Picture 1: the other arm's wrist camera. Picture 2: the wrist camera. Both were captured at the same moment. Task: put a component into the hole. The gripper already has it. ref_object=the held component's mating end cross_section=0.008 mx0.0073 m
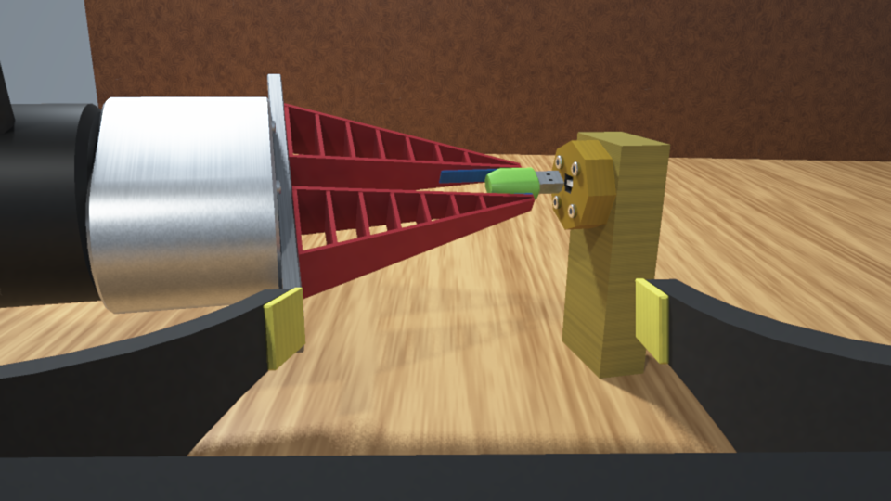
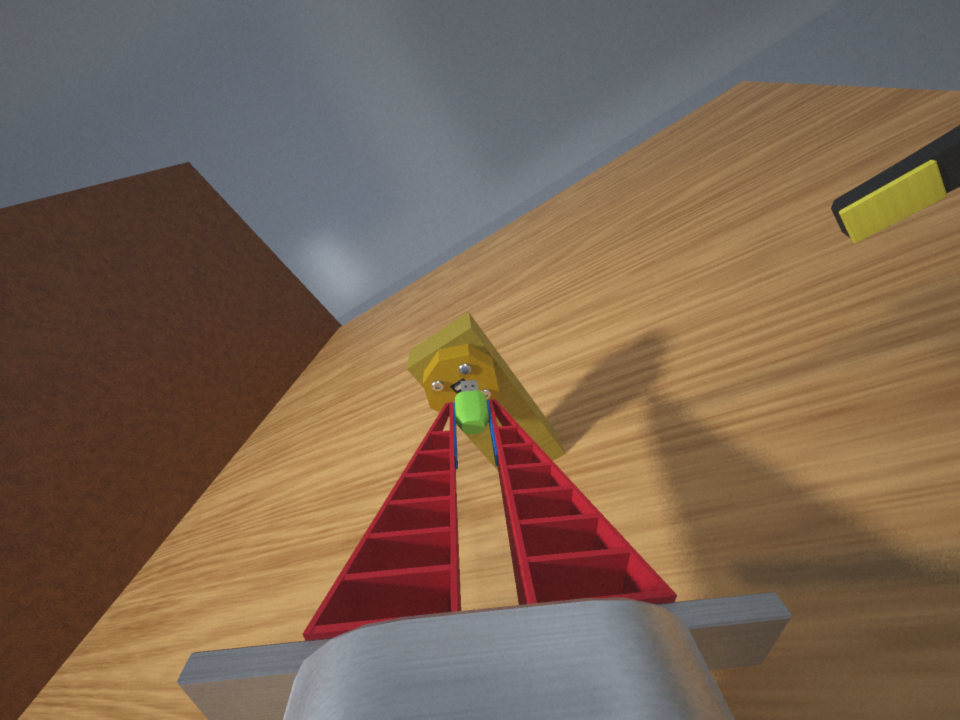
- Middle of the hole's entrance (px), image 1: [568, 183]
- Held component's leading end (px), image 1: [559, 182]
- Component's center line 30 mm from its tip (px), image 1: [494, 185]
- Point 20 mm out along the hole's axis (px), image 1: [526, 185]
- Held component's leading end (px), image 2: [469, 386]
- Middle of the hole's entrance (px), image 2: [460, 387]
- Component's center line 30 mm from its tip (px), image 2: [472, 423]
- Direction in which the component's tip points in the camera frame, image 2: [-0.08, -0.47, 0.88]
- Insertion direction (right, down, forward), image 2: [-0.08, -0.47, 0.88]
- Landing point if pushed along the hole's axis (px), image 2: [468, 379]
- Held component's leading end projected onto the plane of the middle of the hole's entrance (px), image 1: [574, 182]
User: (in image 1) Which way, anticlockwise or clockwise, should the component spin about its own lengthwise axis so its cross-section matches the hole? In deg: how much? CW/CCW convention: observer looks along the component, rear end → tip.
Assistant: Anticlockwise, 31.5°
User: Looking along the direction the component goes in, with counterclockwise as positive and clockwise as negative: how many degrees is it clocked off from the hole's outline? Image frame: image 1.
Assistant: -31.5°
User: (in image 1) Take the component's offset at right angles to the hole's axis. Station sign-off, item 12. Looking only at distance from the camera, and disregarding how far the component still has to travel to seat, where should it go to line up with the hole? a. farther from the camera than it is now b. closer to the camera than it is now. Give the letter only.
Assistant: a
